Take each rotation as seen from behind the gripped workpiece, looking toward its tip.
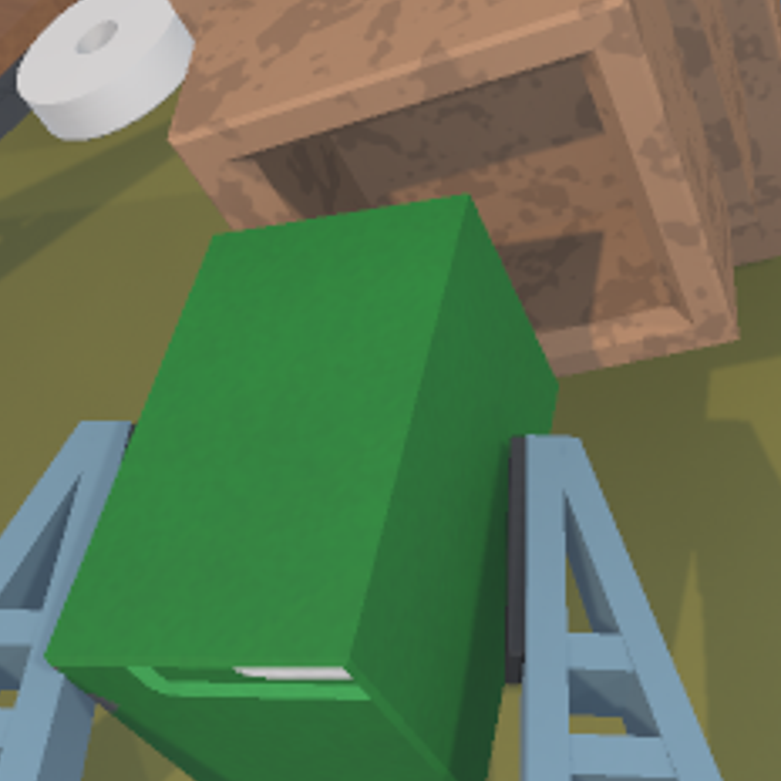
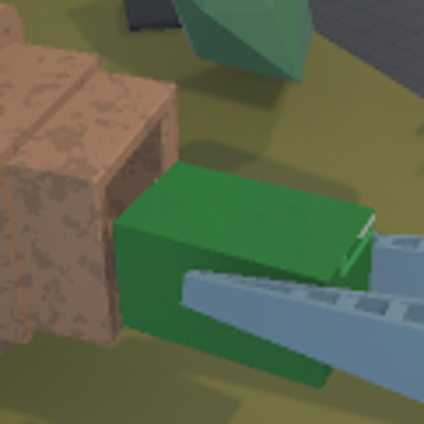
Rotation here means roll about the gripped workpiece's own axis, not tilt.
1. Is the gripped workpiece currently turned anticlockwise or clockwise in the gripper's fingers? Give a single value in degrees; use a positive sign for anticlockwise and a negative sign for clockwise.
22

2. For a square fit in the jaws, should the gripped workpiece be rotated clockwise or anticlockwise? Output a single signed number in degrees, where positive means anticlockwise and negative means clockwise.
-22
